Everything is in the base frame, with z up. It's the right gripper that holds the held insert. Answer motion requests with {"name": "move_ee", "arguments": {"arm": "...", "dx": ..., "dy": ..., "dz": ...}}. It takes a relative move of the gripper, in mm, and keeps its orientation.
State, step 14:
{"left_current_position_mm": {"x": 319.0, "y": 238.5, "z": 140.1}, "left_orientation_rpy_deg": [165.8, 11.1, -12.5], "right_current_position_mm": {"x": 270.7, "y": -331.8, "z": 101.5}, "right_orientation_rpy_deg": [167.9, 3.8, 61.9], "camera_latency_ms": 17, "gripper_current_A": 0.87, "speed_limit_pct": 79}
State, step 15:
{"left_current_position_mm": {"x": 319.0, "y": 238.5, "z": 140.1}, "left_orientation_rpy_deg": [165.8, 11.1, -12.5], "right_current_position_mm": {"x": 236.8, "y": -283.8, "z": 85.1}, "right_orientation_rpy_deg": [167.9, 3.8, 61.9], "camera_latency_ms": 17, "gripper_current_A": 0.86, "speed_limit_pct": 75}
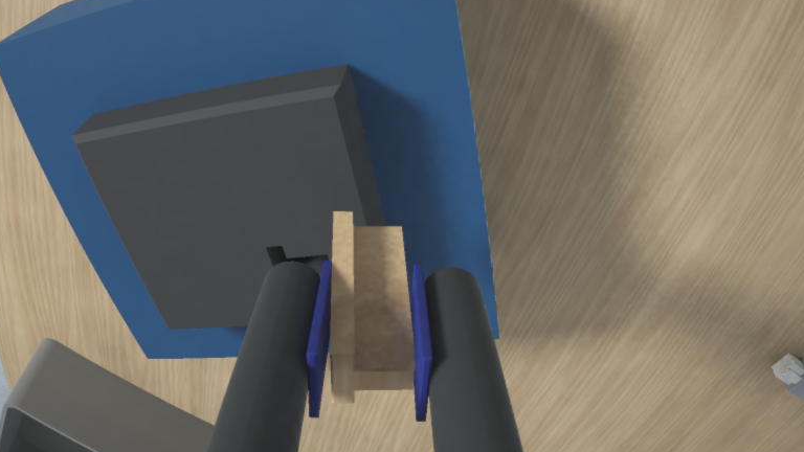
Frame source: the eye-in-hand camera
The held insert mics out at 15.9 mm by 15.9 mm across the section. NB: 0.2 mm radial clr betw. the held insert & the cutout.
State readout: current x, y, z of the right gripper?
{"x": 236.8, "y": -283.8, "z": 85.1}

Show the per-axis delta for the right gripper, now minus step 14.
{"x": -33.9, "y": 48.0, "z": -16.4}

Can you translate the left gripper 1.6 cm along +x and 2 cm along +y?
{"name": "move_ee", "arguments": {"arm": "left", "dx": 16.0, "dy": 20.0, "dz": 0.0}}

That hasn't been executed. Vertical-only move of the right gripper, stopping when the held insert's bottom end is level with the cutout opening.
{"name": "move_ee", "arguments": {"arm": "right", "dx": 0.0, "dy": 0.0, "dz": -9.6}}
